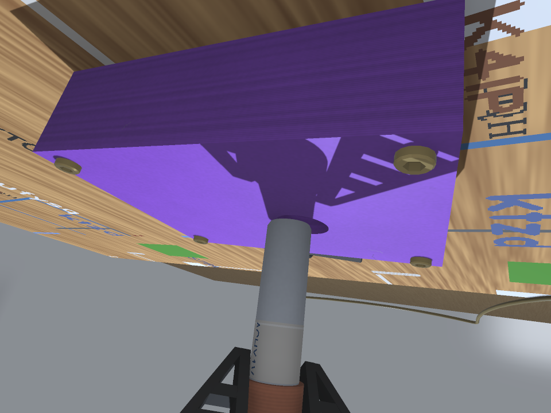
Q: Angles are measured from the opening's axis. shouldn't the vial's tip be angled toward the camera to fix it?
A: no
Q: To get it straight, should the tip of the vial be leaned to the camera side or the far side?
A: Lean it 2° to the far side.
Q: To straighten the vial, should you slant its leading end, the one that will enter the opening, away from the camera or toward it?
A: away
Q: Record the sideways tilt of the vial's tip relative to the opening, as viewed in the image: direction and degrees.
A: Left, 5°
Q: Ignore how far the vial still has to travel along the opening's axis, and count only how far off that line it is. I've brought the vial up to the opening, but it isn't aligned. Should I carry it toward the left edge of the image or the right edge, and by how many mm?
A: The right edge, 3.1 mm
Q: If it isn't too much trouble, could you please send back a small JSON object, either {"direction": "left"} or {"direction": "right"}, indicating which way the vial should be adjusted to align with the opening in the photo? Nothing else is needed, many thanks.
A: {"direction": "right"}
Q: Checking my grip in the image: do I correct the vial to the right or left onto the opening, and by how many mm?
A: Right, 3.1 mm
